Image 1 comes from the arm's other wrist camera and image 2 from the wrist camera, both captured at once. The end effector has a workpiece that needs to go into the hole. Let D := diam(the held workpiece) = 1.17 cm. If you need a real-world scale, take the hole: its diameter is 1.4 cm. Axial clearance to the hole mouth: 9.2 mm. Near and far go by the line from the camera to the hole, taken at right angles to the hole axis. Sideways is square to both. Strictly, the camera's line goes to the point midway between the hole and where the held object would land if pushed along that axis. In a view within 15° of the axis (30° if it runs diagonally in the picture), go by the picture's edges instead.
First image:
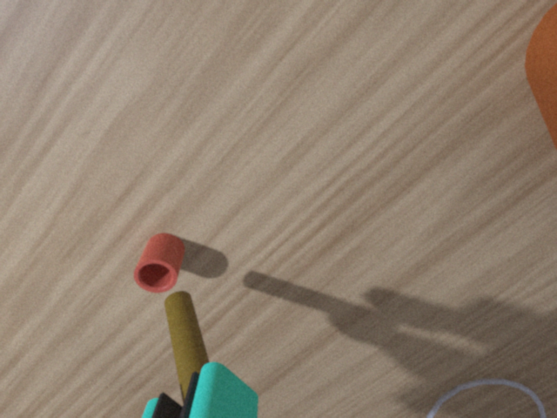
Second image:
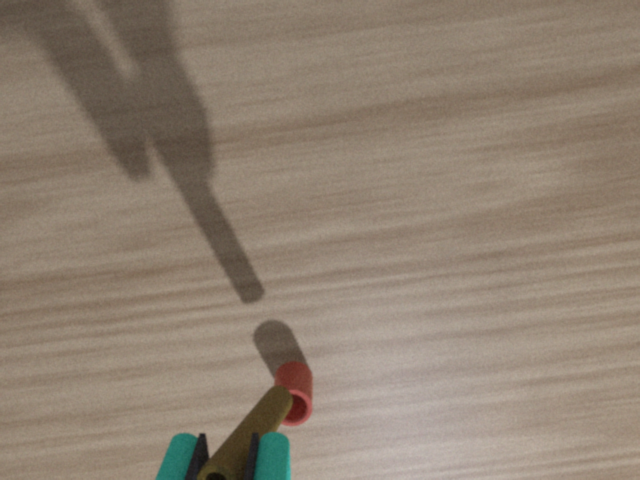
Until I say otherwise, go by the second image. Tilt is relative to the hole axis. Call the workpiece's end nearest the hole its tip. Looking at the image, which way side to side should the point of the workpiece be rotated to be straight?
Left
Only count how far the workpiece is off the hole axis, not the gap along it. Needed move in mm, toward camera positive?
-11.0 mm
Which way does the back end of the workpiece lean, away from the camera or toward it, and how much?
Toward the camera, 16 degrees.
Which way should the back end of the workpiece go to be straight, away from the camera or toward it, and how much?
Away from the camera, 16 degrees.
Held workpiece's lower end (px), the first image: (177, 300)
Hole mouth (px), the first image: (155, 276)
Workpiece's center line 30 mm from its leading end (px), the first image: (192, 361)
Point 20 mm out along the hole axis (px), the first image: (143, 309)
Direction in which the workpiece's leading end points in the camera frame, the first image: [-0.41, -0.54, 0.74]
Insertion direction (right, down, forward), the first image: [-0.09, -0.47, 0.88]
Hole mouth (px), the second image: (291, 408)
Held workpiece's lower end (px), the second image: (278, 399)
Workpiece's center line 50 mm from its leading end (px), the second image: (230, 466)
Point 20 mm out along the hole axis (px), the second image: (287, 443)
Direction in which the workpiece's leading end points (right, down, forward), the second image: [0.16, 0.05, 0.99]
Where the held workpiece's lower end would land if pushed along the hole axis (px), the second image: (280, 385)
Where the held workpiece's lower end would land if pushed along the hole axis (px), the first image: (181, 286)
